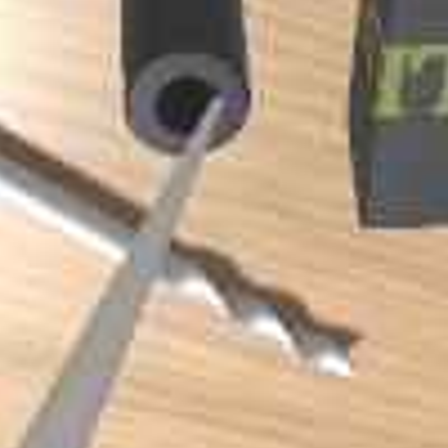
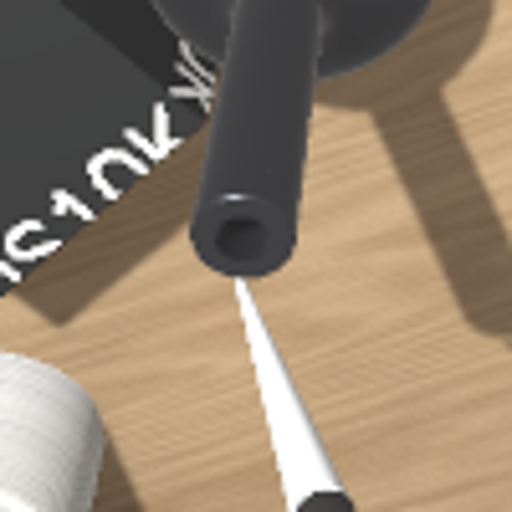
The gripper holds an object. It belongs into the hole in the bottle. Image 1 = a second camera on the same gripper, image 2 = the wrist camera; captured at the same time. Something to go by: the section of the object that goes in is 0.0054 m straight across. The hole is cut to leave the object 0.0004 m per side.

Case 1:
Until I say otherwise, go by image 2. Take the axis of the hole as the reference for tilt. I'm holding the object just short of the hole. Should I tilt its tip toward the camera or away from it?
Toward the camera.

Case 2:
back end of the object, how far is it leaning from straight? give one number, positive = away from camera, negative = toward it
-16°
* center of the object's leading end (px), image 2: (240, 282)
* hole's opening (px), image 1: (186, 106)
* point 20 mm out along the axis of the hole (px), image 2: (223, 358)

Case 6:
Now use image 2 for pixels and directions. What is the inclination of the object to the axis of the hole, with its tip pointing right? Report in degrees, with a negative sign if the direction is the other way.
-12

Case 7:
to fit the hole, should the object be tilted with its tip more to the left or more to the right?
right
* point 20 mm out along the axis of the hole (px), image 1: (195, 259)
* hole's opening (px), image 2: (242, 239)
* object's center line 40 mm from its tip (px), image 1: (67, 418)
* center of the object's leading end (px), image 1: (217, 103)

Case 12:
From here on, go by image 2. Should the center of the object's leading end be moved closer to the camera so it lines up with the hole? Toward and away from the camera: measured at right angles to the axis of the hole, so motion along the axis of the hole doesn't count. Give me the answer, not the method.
yes

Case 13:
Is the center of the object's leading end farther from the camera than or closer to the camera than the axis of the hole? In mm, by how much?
farther, 3.6 mm
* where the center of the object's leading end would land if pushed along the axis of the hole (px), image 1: (216, 81)
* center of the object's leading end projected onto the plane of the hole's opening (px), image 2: (242, 265)
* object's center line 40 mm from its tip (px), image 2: (305, 464)
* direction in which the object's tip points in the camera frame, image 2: [-0.23, -0.30, 0.93]

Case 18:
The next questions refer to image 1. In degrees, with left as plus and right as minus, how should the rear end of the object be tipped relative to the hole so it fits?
-19°

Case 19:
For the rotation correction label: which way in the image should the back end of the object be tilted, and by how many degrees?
Right, 19°
